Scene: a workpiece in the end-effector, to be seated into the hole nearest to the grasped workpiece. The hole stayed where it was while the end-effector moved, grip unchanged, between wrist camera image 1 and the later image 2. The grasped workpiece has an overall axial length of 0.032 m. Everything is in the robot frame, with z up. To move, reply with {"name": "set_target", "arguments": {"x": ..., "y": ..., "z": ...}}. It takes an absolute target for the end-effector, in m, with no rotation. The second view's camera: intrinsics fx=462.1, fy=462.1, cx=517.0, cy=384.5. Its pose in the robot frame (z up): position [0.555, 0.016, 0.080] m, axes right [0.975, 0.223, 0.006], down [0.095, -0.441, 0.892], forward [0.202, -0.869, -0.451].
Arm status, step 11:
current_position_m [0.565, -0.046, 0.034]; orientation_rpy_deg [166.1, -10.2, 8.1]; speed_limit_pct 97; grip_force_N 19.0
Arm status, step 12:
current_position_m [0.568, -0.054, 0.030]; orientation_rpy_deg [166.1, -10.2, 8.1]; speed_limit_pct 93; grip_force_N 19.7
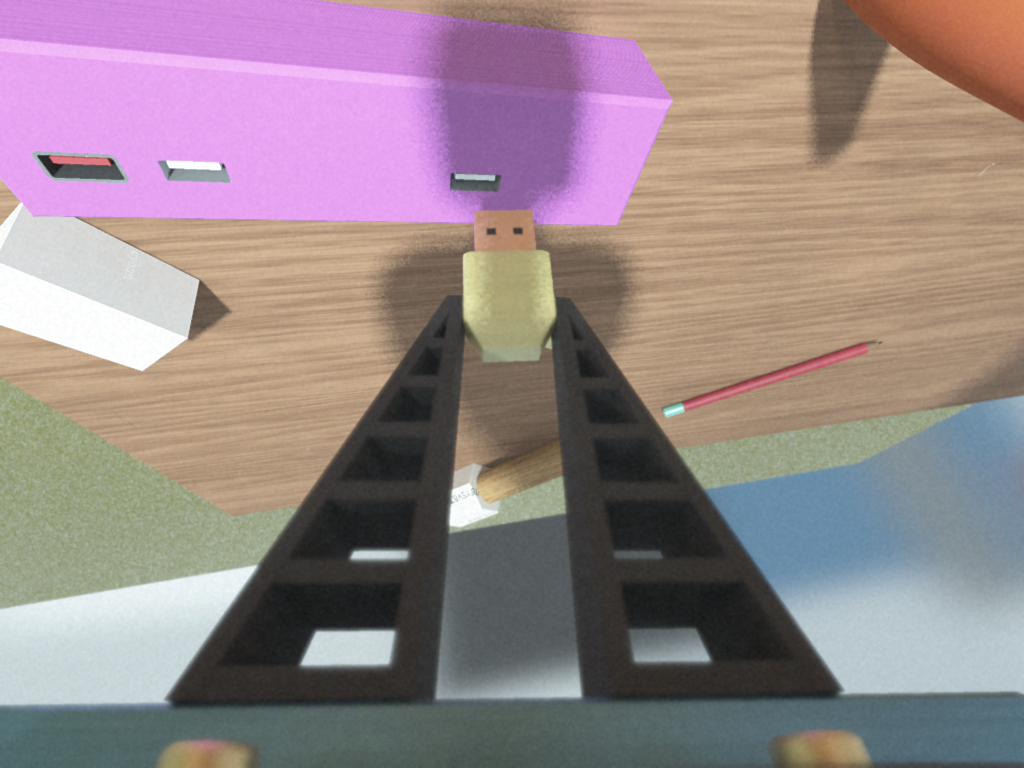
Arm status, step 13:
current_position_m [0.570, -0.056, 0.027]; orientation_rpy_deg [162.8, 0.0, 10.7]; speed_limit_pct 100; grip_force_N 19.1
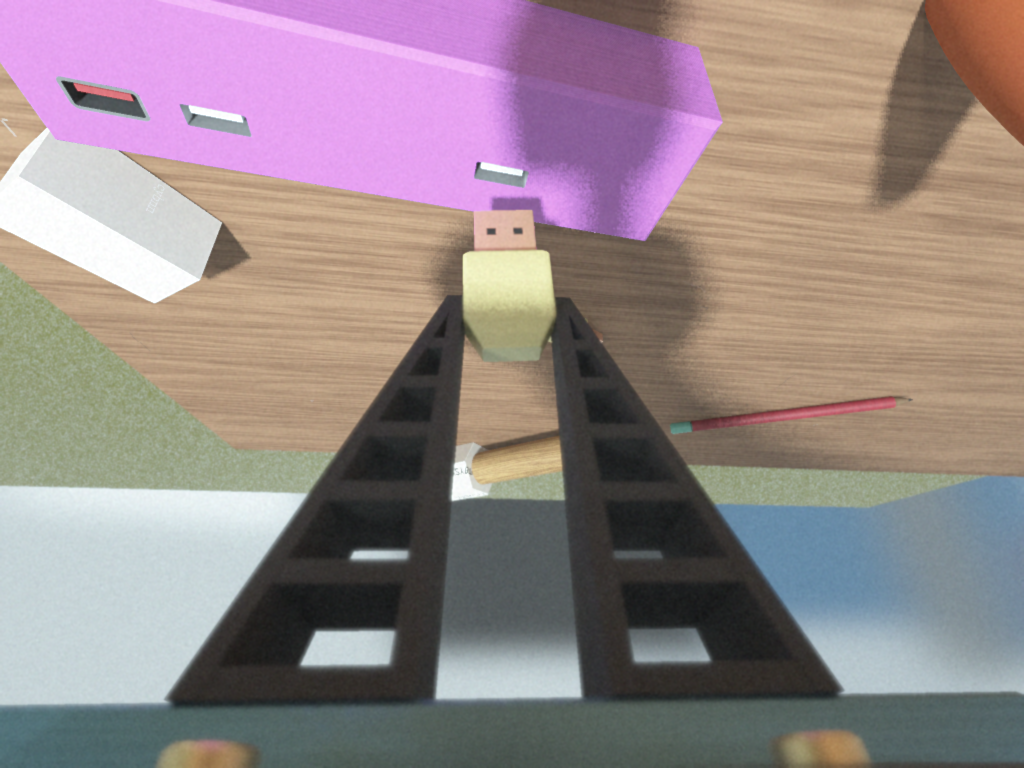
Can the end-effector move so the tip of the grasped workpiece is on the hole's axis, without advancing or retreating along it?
{"name": "set_target", "arguments": {"x": 0.570, "y": -0.060, "z": 0.027}}
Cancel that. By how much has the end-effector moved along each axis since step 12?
[0.002, -0.002, -0.003]
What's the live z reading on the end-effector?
0.027 m
